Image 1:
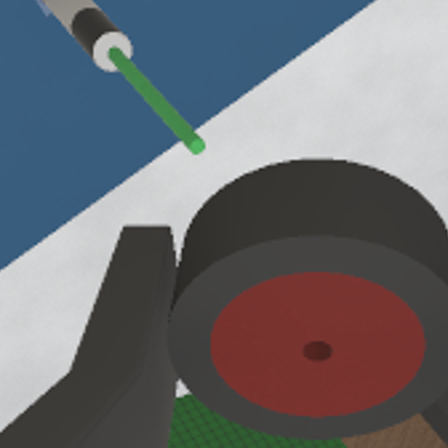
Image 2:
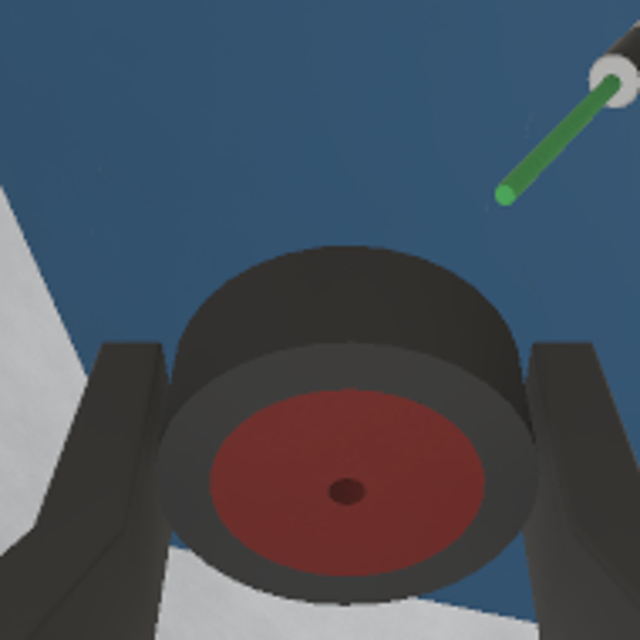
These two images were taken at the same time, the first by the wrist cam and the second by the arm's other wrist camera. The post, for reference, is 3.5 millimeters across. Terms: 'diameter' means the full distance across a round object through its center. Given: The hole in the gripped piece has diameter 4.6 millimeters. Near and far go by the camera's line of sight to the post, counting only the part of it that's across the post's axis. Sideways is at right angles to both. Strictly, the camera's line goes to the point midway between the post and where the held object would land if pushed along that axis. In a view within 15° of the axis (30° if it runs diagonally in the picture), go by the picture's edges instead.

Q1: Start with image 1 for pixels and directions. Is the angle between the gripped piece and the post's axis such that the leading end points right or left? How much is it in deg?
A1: right, 27°
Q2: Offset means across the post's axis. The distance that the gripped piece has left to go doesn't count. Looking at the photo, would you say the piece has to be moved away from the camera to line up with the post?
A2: Yes
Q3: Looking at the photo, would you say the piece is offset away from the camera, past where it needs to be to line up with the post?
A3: No
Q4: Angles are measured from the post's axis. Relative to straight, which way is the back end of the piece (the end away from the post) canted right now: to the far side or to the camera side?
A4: Camera side
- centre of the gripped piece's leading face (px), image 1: (317, 269)
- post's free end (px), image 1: (198, 147)
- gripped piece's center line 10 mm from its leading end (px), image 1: (317, 312)
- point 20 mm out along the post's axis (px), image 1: (244, 199)
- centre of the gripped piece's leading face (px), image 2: (347, 388)
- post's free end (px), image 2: (503, 196)
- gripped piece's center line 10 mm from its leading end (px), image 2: (347, 442)
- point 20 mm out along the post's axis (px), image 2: (443, 258)
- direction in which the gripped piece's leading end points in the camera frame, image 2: [0.00, -0.72, 0.70]
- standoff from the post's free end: 47.7 mm
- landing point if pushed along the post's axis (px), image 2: (504, 219)
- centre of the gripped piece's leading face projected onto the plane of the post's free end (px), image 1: (193, 132)
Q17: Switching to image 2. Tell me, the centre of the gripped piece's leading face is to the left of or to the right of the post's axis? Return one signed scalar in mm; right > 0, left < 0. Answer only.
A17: 2.7
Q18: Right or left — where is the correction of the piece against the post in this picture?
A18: Left
